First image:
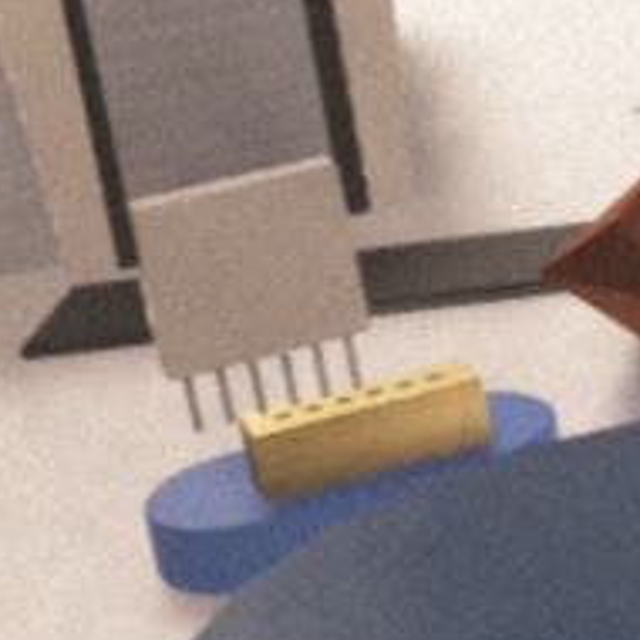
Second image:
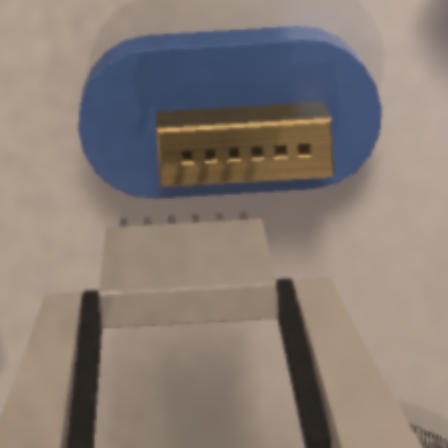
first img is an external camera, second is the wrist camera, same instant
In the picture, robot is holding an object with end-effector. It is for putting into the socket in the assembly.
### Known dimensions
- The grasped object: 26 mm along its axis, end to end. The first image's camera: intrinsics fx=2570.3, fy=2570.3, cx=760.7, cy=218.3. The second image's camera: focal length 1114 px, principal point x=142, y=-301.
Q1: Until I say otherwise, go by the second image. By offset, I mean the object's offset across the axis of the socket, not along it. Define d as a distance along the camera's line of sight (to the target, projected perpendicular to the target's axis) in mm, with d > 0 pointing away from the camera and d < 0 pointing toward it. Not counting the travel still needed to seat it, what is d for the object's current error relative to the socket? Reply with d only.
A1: 7
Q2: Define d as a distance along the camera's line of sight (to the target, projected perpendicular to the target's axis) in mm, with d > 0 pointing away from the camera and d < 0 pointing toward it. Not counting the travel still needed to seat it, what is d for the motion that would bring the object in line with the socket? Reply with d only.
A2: -7
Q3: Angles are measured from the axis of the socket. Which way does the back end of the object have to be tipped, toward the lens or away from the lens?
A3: Away from the lens
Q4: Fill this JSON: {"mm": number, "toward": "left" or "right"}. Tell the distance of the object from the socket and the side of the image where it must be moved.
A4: {"mm": 10, "toward": "right"}
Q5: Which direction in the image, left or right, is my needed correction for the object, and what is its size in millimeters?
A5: Right, 10 mm
